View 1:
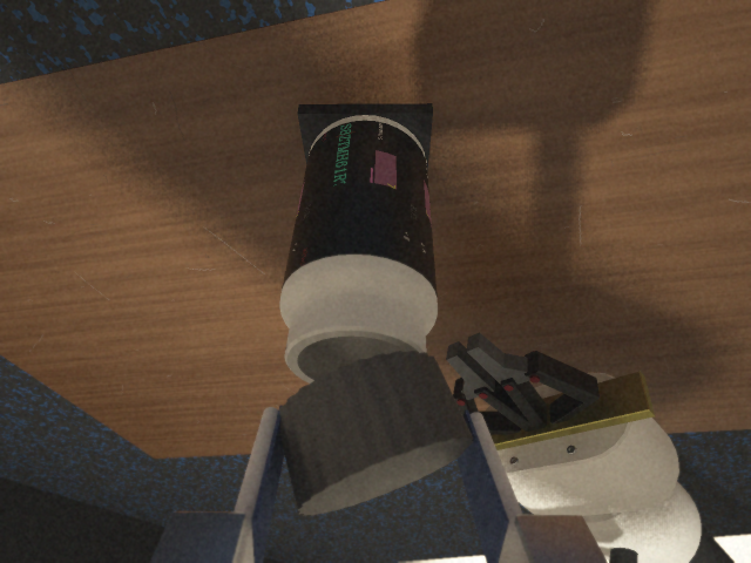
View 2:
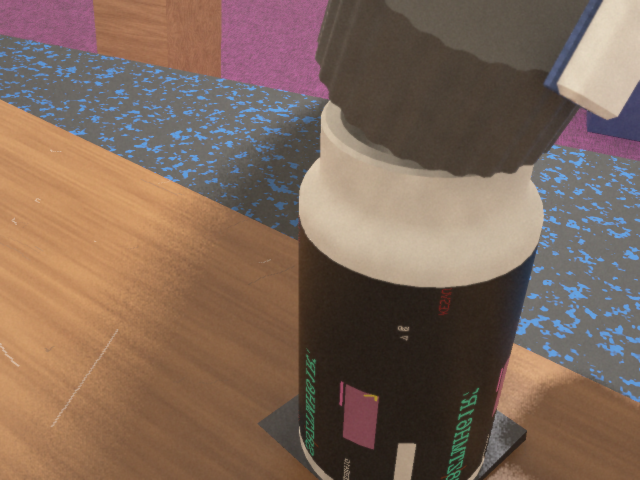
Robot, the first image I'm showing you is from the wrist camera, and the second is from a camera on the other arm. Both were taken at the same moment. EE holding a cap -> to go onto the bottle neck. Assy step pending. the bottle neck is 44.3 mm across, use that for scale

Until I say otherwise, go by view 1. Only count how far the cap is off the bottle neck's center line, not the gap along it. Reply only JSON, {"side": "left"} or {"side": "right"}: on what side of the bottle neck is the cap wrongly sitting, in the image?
{"side": "right"}

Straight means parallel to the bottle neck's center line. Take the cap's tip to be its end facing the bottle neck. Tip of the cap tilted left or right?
Left

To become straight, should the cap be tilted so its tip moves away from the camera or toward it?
It should be tilted so its tip moves away from the camera.

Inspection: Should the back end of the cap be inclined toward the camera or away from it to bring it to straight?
The back end should be inclined 2° toward the camera.

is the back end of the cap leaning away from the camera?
yes
